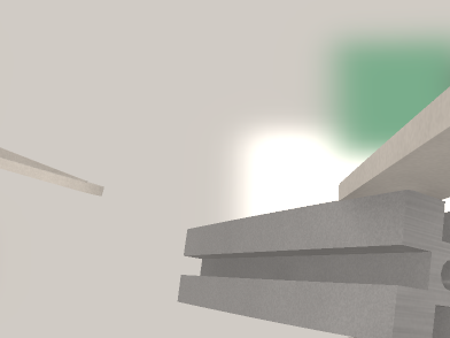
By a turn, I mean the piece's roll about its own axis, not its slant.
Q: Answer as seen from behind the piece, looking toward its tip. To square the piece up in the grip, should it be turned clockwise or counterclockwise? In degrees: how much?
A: counterclockwise, 7°

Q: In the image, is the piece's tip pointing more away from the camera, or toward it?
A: away

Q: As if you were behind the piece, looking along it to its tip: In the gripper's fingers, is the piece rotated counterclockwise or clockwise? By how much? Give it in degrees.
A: clockwise, 7°

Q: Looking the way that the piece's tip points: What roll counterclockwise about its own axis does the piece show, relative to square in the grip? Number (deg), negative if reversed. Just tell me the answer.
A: -7
